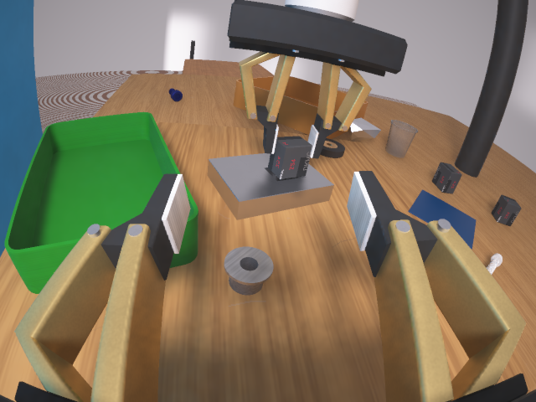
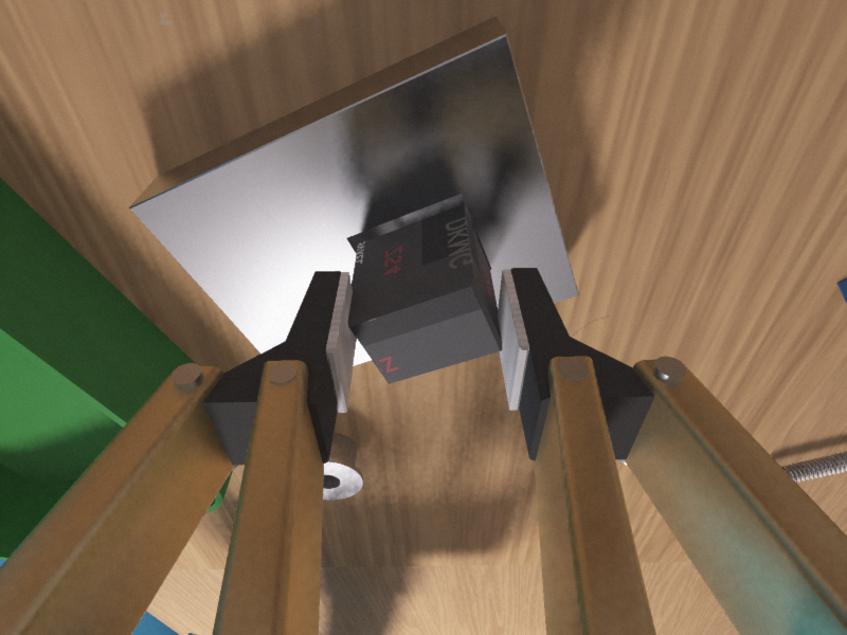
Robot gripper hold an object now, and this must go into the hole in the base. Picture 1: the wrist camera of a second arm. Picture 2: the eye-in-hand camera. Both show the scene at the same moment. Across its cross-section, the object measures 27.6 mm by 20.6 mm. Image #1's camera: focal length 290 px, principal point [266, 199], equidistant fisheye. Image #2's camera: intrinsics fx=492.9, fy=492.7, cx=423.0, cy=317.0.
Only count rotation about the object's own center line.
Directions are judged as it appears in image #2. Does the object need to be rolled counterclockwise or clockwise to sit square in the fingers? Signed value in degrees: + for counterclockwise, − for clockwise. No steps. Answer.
-22

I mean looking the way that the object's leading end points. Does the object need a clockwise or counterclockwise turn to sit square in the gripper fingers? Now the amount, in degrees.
22° clockwise

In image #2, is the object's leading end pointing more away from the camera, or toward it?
away

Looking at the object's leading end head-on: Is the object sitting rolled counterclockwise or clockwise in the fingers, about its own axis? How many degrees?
22° clockwise
